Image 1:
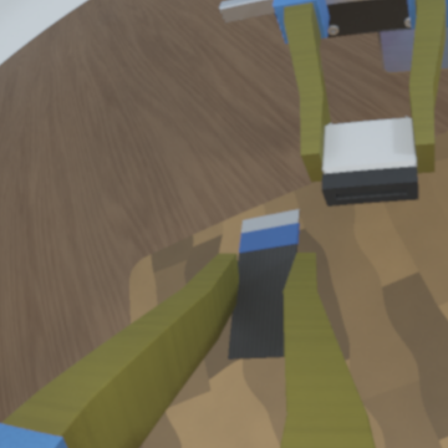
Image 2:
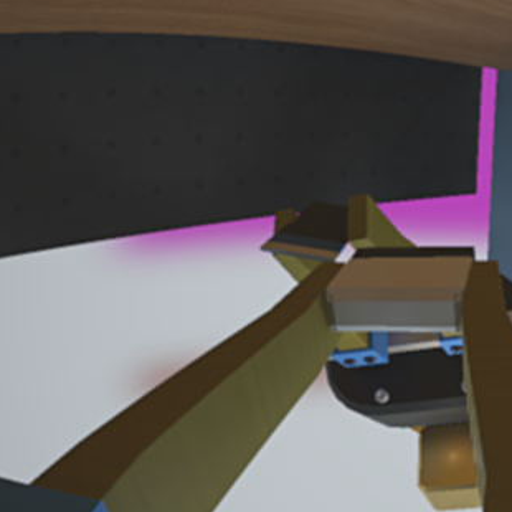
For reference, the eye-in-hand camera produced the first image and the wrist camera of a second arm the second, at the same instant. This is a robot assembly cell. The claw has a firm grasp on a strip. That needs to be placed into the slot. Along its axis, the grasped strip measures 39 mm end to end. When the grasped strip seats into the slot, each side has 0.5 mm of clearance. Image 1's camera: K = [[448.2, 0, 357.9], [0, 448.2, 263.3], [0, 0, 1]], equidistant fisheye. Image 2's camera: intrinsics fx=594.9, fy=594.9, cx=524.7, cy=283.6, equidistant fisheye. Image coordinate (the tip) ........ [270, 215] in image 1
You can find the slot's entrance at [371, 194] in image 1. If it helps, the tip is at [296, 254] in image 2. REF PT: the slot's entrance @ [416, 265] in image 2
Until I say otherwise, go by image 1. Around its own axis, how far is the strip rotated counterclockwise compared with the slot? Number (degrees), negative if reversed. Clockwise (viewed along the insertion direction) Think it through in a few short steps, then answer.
Across its tip, its midline runs from [243, 221] to [299, 210]
Matched to the slot, that would run from [241, 218] to [301, 213]
So it's rolled about 11° counterclockwise
So: 11
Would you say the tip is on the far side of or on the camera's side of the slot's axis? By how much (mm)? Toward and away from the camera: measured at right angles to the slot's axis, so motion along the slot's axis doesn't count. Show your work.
Image 1: tip at [270, 215], slot at [371, 194]
Image 2: tip at [296, 254], slot at [416, 265]
Let g be the gap along the axis, d the offset away from image 1's camera, and s the offset to the right in image 1
s ≈ -26.2 mm
In image 1 it looks 5.0 mm out along the axis: 0.83 g + 0.56 d + 0.08 s = 5.0
In image 2 it looks -25.1 mm across the axis (right is positive): -0.67 d + 0.75 s = -25.1
Solving: g = 3.1 mm, d = 8.1 mm
So: Far side, 8.1 mm
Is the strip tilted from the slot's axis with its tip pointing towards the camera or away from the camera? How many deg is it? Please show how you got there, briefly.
Tip at [270, 215]
30 mm back along its center line: [260, 323]
If it were straight, that would be at [261, 322]
The difference has a component of 0.9 px away from the camera
At about 1.33 px/mm, that's 0.9 / 1.33 = 0.7 mm
Its rear end leans asin(0.7 / 30) = 1° that way, so its tip points towards the camera
So: Towards, 1°
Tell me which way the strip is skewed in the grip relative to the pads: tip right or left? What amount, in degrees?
Right, 1°
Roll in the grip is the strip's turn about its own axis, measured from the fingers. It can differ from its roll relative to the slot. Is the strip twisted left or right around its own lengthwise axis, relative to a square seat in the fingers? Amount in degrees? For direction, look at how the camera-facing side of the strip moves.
Left, 19°
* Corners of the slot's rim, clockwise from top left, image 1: [335, 195], [406, 189], [406, 193], [336, 199]
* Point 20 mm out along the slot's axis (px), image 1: [372, 264]
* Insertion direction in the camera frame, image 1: [0.00, -0.90, 0.43]
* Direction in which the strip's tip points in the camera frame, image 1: [0.00, -0.91, 0.41]
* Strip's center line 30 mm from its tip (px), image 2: [333, 215]
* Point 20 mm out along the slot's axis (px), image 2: [430, 237]
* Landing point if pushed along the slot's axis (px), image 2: [291, 259]
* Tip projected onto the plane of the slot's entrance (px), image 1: [271, 206]
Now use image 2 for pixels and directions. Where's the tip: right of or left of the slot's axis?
Left
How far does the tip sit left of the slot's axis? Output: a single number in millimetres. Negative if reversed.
27.4
